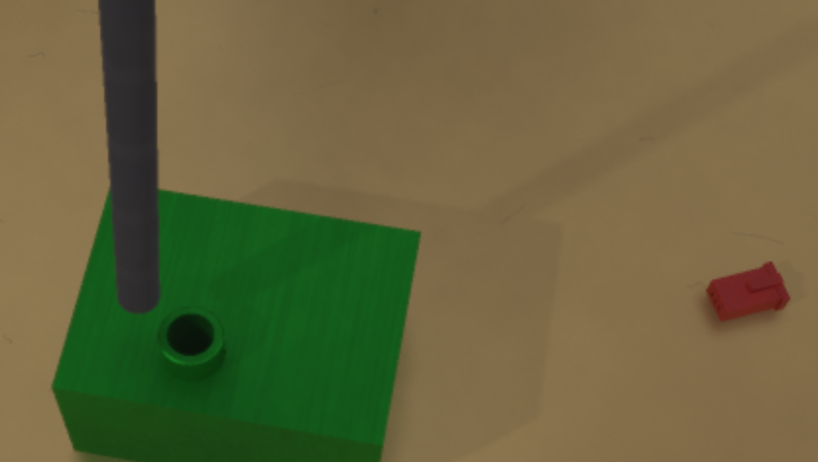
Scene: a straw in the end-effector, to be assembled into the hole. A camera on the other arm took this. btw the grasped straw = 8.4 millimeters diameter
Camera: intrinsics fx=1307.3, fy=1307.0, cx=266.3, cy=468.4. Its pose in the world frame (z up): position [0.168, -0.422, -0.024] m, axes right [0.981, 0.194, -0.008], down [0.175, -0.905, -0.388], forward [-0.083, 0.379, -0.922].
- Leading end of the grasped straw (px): (138, 296)
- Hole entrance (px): (190, 334)
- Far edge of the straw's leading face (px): (135, 279)
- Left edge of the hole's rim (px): (166, 338)
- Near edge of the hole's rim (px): (194, 355)
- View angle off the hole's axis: 29°
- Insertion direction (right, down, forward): [0.01, 0.39, 0.92]
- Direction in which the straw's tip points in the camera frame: [-0.06, 0.47, 0.88]
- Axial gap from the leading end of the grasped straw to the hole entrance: 7.2 mm
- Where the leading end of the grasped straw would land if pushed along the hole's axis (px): (142, 314)

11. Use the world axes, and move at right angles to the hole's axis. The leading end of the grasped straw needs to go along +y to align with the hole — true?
No

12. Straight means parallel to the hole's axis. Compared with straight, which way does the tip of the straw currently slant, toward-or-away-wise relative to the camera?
Toward the camera

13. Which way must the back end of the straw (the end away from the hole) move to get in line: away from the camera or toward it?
Toward it

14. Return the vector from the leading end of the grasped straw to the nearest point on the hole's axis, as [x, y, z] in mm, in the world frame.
[10.6, -2.6, 0.0]

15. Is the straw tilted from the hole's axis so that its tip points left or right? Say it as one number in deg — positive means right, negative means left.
-5

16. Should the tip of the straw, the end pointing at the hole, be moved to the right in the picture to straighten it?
Yes

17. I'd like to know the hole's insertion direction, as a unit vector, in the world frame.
[0.00, 0.00, -1.00]

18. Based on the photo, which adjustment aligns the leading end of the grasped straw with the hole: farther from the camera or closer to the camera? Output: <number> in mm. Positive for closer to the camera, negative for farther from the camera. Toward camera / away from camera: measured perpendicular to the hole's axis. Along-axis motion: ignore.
+6.2

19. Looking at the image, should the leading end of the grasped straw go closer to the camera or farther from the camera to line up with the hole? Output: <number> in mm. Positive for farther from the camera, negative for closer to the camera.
-6.2
